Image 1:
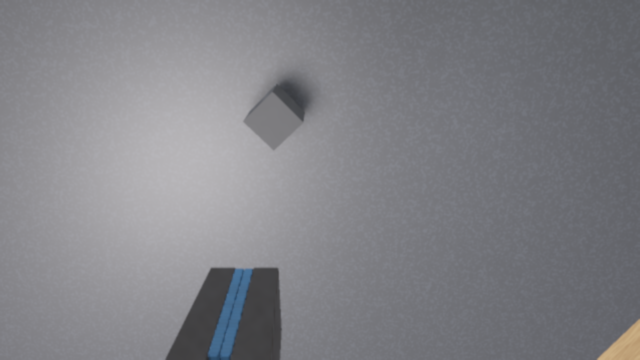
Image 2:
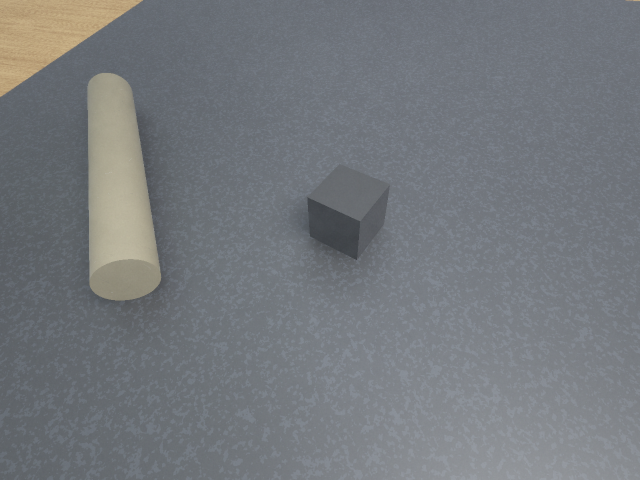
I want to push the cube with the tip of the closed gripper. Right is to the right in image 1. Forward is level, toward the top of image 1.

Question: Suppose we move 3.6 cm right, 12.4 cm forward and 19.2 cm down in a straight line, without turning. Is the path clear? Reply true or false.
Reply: false
